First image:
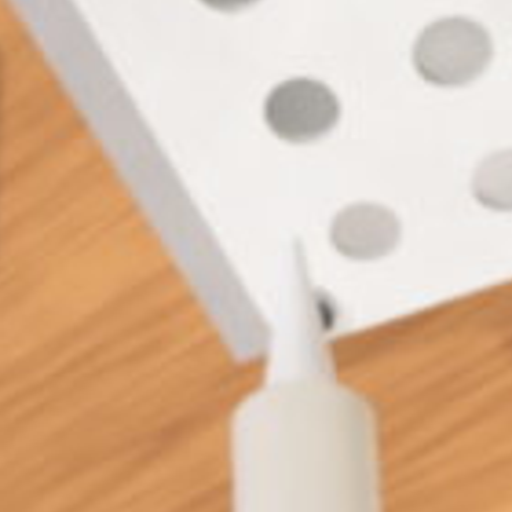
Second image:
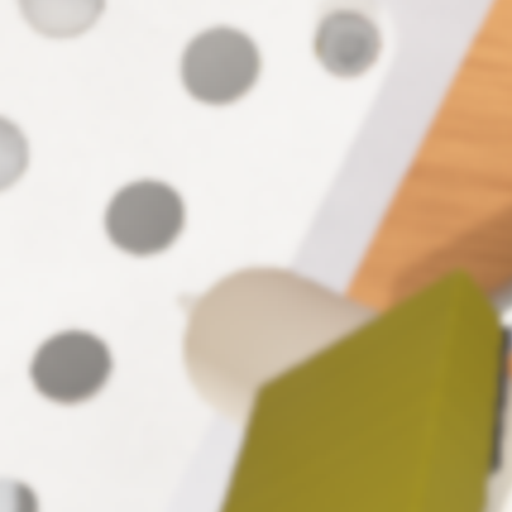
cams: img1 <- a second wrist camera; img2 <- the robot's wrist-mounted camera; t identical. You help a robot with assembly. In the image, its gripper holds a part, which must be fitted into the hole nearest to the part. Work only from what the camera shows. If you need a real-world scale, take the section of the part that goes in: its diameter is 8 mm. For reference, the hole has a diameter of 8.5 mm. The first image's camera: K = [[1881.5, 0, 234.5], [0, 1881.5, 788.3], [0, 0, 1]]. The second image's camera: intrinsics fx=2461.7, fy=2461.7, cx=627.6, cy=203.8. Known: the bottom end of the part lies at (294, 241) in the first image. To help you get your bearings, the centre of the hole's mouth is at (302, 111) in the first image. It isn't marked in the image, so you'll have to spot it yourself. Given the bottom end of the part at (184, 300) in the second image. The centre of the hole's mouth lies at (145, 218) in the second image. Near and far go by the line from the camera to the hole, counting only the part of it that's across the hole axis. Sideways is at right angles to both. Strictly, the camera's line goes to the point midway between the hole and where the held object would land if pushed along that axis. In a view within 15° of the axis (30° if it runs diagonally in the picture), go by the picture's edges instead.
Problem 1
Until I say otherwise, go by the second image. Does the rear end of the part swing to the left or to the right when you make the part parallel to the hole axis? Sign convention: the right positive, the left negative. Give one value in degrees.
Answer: -10

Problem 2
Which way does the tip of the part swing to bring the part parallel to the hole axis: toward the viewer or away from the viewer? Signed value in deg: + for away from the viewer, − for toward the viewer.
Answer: -6

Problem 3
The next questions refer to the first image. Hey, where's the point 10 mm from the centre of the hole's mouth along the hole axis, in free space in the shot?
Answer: (298, 169)

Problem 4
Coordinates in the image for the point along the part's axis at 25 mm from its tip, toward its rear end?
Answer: (304, 447)

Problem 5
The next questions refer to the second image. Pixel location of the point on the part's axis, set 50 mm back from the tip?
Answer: (375, 411)

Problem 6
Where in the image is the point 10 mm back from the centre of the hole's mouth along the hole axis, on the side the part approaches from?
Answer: (164, 250)

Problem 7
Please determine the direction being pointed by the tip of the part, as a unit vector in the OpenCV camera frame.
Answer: [-0.45, -0.13, 0.88]

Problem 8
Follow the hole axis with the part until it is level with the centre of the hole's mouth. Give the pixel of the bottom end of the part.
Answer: (140, 222)

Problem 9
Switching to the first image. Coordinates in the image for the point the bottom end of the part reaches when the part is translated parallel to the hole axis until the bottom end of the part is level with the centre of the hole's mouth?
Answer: (302, 106)
